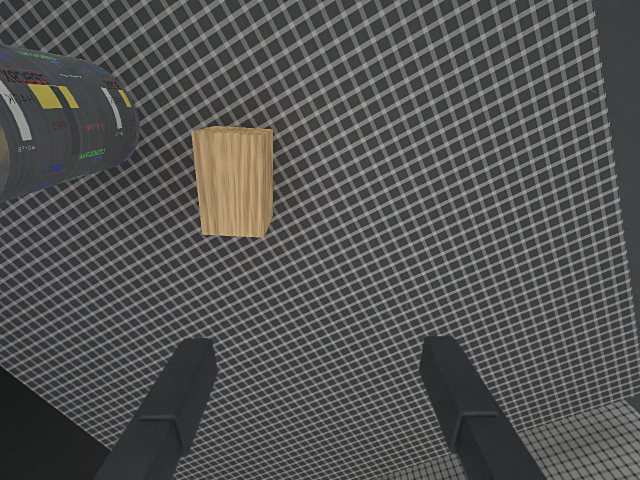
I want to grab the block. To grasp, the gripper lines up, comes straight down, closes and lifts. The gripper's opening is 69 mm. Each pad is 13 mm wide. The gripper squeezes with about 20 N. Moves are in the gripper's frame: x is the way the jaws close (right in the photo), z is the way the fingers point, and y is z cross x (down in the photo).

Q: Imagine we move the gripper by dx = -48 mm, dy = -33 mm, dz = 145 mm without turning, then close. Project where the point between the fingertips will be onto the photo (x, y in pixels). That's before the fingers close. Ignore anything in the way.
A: (251, 170)

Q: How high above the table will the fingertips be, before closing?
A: 17 mm

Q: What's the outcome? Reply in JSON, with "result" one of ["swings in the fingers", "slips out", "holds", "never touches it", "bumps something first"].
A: {"result": "holds"}

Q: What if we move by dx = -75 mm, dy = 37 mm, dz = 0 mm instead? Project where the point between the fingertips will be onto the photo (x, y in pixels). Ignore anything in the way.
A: (124, 430)

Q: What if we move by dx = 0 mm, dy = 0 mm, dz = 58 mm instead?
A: (317, 269)

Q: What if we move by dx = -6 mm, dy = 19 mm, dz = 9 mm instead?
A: (304, 375)

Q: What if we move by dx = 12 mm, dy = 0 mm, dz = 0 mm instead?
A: (354, 354)
